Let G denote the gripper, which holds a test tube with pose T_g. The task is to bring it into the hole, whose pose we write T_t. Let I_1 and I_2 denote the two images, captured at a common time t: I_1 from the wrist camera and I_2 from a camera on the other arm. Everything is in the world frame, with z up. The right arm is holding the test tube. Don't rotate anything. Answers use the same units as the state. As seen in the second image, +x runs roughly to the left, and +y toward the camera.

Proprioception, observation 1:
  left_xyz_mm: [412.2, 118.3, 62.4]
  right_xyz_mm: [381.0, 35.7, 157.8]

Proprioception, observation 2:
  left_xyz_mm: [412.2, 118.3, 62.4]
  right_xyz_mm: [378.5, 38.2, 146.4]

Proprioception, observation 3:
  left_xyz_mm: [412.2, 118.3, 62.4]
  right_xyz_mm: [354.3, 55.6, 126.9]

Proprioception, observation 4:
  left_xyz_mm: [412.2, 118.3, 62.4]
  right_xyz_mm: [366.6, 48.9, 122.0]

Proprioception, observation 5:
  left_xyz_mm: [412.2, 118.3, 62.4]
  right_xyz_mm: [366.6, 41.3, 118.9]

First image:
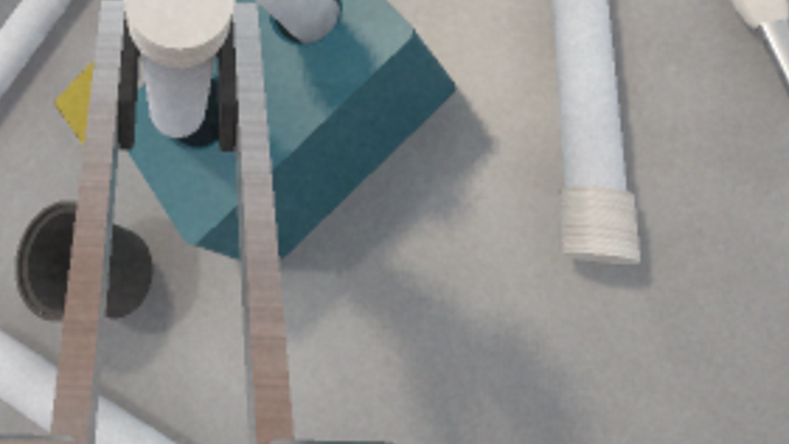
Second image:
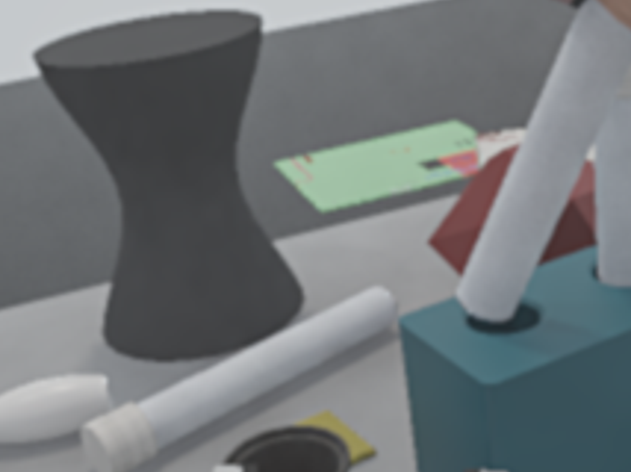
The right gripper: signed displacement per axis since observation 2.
[-11.9, 3.1, -27.5]
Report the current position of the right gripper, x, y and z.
[366.6, 41.3, 118.9]
